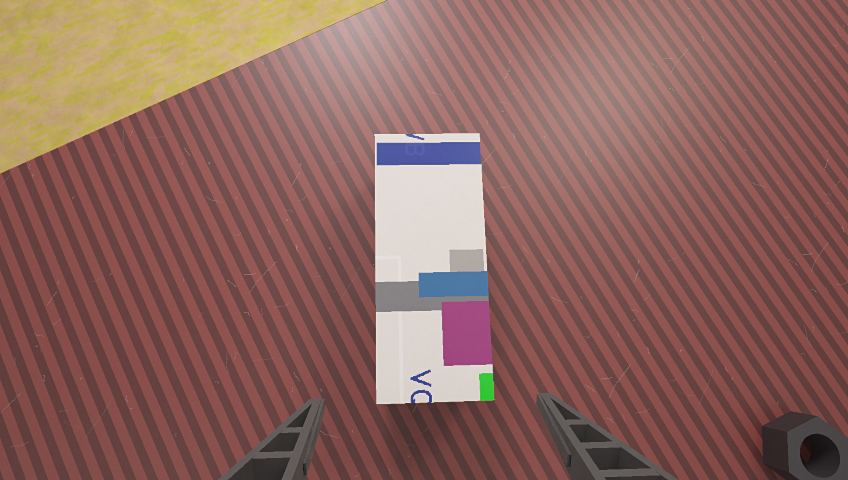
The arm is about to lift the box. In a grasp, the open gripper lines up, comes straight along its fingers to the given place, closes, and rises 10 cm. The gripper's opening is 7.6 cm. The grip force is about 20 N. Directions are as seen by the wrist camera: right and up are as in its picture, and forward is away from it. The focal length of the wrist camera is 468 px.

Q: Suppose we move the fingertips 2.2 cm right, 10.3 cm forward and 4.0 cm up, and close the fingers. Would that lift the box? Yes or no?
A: No

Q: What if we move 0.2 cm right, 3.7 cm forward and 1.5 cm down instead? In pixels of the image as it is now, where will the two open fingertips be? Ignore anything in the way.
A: (348, 408) and (521, 404)

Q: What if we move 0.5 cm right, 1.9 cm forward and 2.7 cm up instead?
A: (348, 319) and (538, 315)

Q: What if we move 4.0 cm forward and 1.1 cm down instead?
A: (344, 398) and (515, 394)

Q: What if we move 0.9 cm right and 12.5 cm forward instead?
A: (382, 333) and (503, 331)

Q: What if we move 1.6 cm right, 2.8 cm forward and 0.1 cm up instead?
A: (376, 377) and (557, 372)

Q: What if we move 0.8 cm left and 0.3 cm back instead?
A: (300, 406) and (516, 401)

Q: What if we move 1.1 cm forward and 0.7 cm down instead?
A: (331, 413) and (529, 407)
